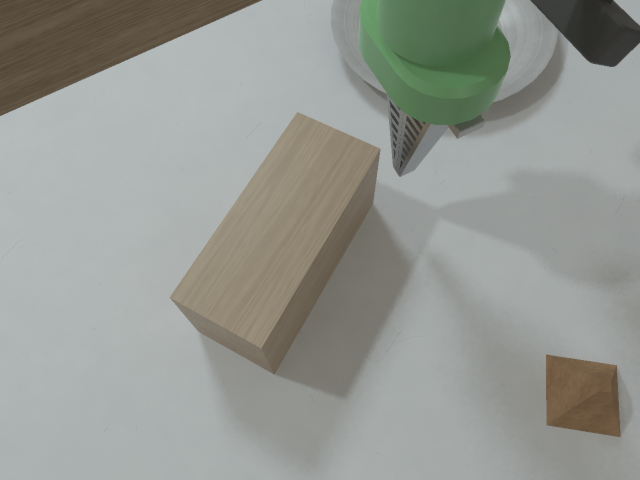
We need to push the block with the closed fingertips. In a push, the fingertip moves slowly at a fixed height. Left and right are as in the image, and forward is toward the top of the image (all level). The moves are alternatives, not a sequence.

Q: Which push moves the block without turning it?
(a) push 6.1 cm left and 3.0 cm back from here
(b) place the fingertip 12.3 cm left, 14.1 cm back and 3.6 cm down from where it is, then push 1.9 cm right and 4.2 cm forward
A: (b)

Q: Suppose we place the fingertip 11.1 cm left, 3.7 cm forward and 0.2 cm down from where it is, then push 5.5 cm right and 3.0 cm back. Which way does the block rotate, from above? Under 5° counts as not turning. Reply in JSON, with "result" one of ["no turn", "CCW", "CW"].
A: {"result": "CW"}

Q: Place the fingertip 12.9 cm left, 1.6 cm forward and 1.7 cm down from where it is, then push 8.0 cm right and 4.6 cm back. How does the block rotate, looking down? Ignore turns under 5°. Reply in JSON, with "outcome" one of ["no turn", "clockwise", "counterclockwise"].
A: {"outcome": "clockwise"}
